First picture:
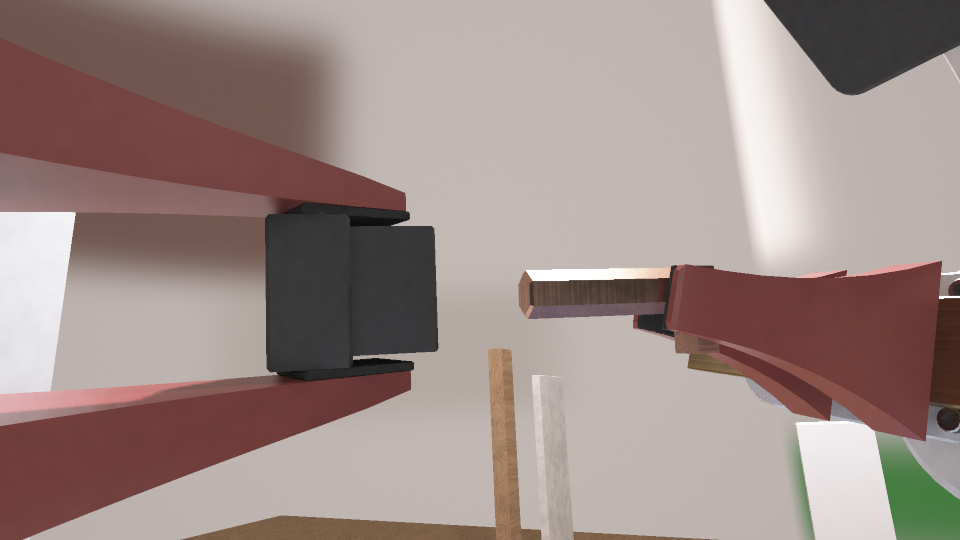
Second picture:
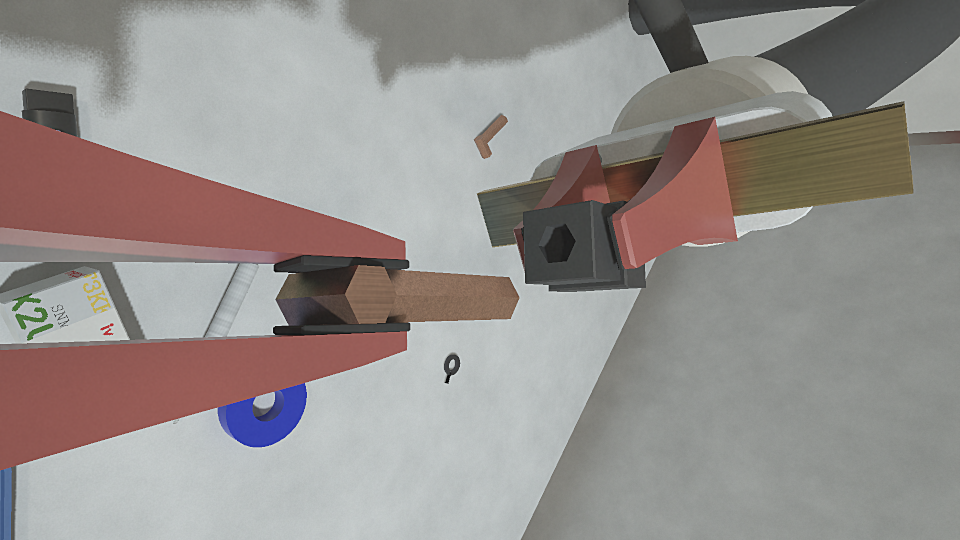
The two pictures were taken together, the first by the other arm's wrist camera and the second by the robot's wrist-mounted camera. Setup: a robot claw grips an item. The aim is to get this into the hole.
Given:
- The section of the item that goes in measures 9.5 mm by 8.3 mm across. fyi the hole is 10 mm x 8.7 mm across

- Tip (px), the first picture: (523, 294)
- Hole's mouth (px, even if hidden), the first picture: (428, 290)
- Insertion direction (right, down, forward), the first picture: [-0.97, 0.02, -0.23]
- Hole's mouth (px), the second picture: (556, 243)
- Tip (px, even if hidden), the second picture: (502, 298)
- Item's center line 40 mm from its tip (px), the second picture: (335, 295)
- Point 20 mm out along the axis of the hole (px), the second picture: (504, 234)
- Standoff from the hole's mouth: 20 mm
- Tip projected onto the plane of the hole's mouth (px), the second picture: (556, 299)
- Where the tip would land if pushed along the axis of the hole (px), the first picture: (419, 297)
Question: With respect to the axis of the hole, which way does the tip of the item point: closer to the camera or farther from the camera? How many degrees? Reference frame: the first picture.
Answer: 0°
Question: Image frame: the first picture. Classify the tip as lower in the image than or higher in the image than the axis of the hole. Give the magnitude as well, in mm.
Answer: Lower, 1 mm
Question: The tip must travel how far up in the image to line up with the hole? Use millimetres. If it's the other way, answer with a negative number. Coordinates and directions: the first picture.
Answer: 1
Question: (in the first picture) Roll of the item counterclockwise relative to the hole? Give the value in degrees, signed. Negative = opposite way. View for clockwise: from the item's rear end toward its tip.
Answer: 0
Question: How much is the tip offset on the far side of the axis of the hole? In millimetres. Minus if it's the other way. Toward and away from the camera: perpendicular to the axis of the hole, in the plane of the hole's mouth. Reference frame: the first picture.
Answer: 13
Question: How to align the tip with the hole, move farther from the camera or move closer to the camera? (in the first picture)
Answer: Closer
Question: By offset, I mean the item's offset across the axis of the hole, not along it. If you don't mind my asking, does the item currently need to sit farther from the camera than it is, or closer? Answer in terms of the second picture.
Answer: farther
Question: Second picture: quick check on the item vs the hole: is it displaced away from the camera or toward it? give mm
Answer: toward the camera, 1 mm
